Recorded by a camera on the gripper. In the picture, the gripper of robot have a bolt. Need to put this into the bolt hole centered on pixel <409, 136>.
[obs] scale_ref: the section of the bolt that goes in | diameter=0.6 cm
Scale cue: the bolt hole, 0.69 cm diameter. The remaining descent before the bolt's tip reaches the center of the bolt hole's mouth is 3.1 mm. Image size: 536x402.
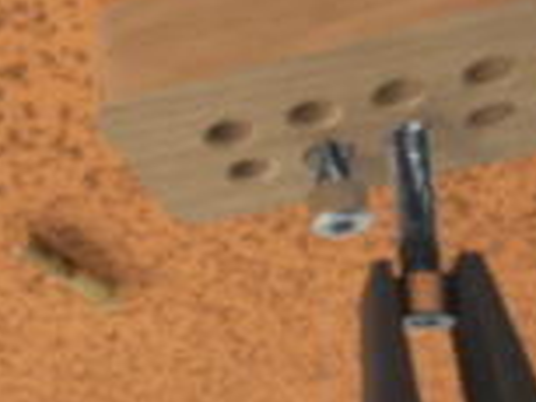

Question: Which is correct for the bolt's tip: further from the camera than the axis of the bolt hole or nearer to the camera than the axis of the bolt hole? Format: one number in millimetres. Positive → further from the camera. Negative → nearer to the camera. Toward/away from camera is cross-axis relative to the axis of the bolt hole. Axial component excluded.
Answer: -8

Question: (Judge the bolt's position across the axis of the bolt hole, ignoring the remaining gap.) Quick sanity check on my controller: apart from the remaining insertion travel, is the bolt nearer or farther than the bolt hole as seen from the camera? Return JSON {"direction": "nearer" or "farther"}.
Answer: {"direction": "nearer"}

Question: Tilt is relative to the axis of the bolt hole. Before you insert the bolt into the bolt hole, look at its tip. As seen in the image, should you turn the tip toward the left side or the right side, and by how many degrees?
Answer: The left side, 7 degrees

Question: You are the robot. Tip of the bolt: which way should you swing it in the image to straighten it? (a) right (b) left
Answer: b

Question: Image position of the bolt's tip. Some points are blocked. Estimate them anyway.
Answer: [408, 130]

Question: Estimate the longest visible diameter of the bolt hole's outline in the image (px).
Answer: 46

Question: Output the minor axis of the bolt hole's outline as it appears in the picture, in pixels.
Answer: 21

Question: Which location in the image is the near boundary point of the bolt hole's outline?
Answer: [406, 125]

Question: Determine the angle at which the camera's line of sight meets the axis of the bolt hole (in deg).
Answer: 61

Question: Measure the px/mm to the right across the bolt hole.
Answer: 6.7

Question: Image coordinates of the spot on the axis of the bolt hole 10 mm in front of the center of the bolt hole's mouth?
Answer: [422, 194]

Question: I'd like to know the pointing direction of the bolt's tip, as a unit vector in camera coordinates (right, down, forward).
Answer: [0.01, -0.93, 0.37]

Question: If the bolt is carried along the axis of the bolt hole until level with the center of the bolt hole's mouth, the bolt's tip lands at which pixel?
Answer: [404, 112]

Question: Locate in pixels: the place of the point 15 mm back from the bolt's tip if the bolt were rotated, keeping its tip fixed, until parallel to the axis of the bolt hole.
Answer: [429, 224]
